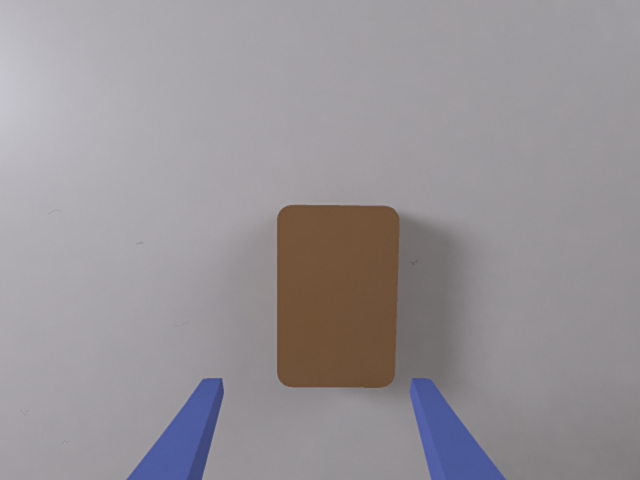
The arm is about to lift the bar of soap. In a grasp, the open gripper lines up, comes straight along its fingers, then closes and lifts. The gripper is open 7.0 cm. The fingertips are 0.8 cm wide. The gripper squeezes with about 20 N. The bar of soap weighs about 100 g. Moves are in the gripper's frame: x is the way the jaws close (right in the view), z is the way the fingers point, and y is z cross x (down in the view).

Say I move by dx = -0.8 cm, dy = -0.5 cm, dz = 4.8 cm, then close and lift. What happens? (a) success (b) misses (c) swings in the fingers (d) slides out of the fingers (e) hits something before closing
e

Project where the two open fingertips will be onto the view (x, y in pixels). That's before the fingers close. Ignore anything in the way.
[229, 299] and [373, 299]

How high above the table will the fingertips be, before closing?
2.0 cm
